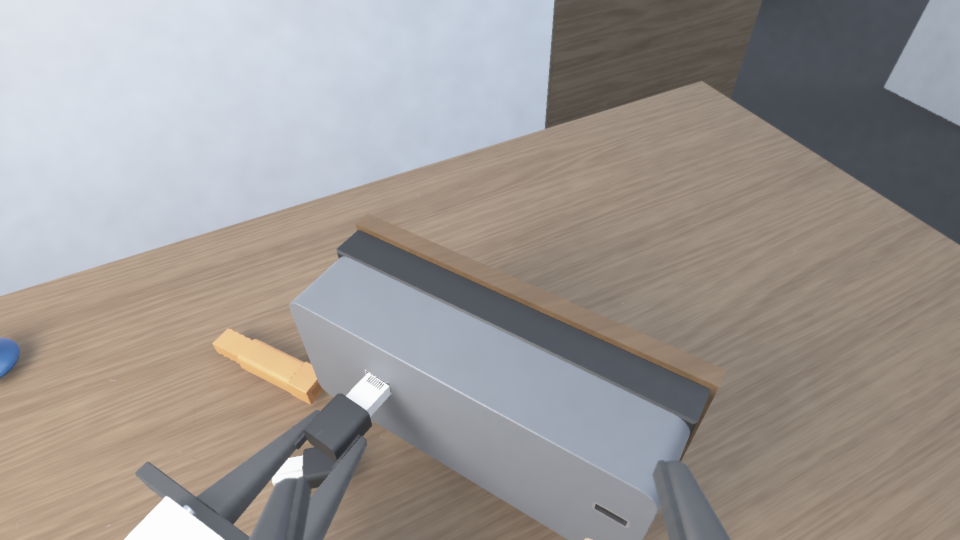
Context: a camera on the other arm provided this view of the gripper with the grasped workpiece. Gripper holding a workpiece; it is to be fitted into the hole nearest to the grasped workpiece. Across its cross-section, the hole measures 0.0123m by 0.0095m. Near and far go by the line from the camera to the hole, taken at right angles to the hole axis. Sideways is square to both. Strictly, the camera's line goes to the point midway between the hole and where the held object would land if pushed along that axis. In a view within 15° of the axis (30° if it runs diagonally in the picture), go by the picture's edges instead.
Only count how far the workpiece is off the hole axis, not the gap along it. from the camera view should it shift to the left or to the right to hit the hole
to the left
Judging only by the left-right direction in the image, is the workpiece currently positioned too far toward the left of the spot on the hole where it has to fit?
No
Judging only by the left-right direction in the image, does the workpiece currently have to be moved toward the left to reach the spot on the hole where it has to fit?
Yes
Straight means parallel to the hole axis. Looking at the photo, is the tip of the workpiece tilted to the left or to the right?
To the right.
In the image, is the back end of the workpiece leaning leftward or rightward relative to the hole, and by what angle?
Leftward, 2°
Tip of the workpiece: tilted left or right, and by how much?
Right by 2°
